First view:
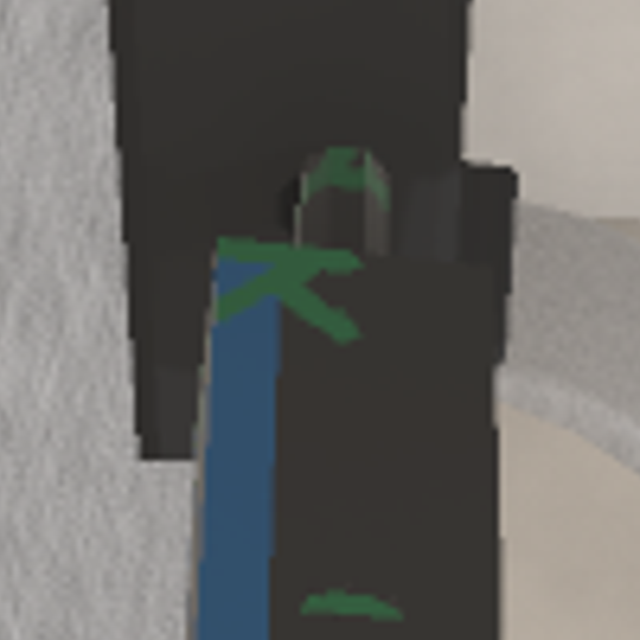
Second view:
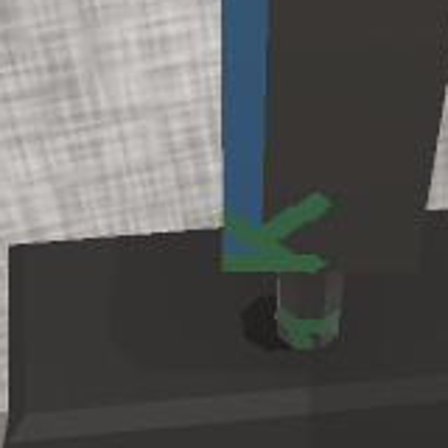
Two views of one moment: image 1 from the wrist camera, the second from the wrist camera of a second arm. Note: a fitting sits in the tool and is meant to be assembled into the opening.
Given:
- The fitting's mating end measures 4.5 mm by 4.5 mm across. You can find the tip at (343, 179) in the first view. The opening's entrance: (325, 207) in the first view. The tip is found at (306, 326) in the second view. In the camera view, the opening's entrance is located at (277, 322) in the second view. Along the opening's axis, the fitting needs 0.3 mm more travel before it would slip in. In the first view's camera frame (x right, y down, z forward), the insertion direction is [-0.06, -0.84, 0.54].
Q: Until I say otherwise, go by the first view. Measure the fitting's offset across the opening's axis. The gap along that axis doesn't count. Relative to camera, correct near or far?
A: Far

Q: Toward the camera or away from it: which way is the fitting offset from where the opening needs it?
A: Toward

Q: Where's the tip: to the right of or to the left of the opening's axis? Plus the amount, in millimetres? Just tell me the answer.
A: right, 1 mm

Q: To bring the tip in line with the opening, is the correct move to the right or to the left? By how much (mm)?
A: left, 1 mm

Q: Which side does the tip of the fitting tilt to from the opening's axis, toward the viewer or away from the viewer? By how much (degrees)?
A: away, 1 degree

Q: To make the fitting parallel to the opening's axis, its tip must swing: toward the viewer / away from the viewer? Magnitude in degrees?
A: toward, 1 degree
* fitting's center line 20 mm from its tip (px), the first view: (338, 447)
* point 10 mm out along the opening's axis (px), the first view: (337, 338)
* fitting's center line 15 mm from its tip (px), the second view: (317, 171)
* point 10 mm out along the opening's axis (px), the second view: (279, 232)
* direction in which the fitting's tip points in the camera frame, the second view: [-0.03, 0.64, 0.77]
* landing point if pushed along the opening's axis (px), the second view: (306, 329)
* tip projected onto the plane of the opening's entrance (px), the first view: (342, 175)

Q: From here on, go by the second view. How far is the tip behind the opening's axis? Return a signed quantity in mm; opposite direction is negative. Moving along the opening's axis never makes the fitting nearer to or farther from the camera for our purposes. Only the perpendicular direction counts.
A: -1

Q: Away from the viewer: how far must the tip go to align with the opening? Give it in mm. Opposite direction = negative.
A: 1
